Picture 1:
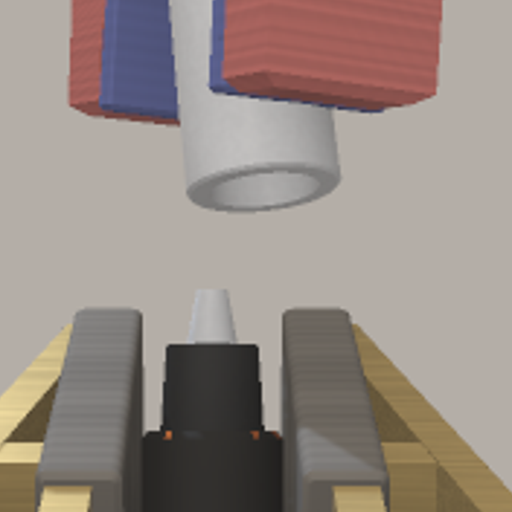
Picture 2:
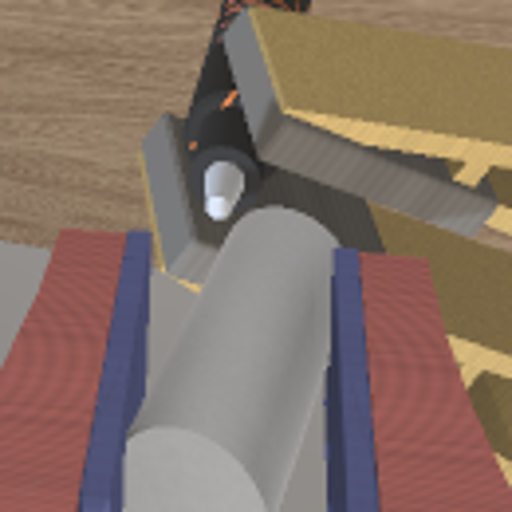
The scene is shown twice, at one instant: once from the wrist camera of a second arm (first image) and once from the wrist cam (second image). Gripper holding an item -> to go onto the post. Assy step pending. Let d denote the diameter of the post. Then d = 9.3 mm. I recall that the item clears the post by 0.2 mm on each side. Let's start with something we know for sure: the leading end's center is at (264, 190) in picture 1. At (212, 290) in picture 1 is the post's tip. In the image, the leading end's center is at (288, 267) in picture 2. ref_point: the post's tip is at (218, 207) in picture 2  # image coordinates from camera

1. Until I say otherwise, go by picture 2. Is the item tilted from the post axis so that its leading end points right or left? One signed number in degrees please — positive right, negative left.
10
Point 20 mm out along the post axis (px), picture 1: (212, 77)
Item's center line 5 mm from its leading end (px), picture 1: (258, 136)
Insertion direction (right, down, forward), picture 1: [0.00, 0.96, -0.26]
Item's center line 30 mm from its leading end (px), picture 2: (189, 500)
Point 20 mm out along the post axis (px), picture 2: (187, 338)
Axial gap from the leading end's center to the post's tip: 8.1 mm
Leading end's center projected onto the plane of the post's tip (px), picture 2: (295, 217)
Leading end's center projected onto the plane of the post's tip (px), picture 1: (265, 282)
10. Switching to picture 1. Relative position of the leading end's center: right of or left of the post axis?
Right
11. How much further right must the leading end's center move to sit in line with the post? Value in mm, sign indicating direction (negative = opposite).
-4.7
